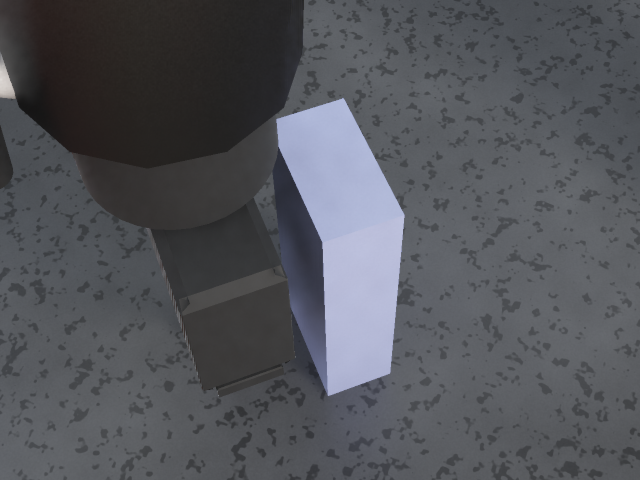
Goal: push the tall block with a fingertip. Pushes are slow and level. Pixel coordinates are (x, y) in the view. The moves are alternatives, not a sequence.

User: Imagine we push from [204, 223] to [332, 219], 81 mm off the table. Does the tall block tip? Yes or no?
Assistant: Yes

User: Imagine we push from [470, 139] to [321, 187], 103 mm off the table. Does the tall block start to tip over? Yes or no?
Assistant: Yes

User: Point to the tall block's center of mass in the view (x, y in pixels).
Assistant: [335, 260]
